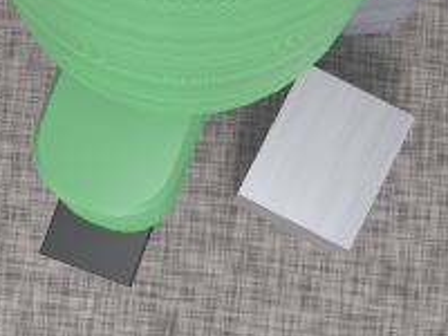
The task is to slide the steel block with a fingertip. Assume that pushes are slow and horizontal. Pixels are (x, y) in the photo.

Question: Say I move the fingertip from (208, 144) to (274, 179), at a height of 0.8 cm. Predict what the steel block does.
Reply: It slides, and turns counterclockwise by about 15° (seen from above).
